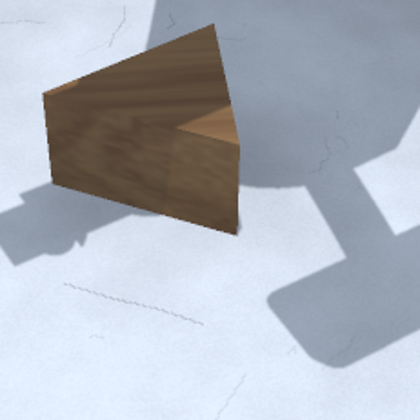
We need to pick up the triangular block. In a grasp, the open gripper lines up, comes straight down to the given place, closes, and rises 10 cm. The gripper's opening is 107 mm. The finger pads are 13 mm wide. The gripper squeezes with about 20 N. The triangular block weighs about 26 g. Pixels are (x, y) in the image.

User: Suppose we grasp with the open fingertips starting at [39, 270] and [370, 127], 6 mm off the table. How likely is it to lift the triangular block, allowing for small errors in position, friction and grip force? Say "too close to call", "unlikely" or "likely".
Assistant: too close to call
